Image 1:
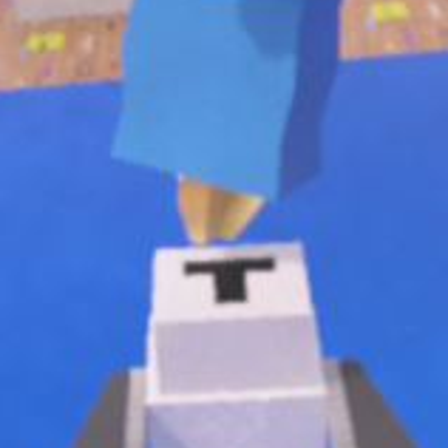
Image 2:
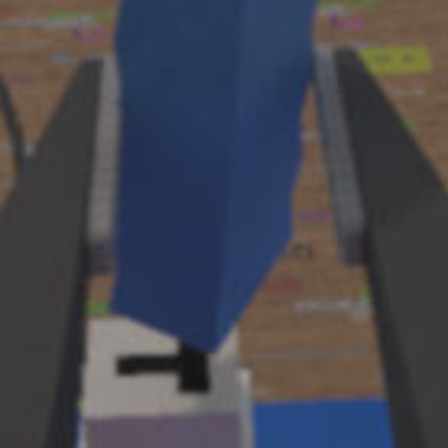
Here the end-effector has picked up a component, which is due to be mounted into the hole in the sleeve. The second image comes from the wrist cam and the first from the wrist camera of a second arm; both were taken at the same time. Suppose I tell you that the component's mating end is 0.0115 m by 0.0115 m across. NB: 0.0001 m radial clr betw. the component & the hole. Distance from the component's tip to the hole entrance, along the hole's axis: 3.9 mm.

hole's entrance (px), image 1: (229, 280)
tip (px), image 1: (207, 236)
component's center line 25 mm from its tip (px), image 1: (233, 37)
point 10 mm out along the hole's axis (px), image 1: (226, 207)
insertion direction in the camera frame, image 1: [0.05, 0.84, 0.54]
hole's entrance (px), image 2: (162, 364)
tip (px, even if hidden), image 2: (199, 325)
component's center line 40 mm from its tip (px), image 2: (217, 76)
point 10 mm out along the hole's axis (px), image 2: (158, 299)
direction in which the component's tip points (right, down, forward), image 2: [-0.04, 0.75, 0.66]
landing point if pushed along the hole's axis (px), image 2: (200, 349)
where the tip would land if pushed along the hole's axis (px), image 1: (209, 264)
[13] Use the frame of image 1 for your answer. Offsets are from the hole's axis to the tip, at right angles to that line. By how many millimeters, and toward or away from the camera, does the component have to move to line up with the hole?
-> 4.7 mm toward the camera.
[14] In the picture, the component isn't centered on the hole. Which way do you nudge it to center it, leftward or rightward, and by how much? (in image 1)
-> Rightward, 2.5 mm
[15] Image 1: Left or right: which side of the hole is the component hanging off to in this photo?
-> left
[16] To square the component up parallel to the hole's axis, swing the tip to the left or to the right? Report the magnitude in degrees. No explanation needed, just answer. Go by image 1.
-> right, 10°
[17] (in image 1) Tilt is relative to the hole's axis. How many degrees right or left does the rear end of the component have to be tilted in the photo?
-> 10° left.
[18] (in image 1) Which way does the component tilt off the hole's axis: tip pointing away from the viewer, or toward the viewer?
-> toward
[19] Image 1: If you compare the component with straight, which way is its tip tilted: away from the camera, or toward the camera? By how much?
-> Toward the camera, 5 degrees
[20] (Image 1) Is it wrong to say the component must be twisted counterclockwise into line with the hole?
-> No
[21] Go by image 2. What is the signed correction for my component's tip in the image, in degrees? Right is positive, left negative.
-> 5°
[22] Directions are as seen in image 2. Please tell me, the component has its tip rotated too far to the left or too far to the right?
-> Too far to the left.
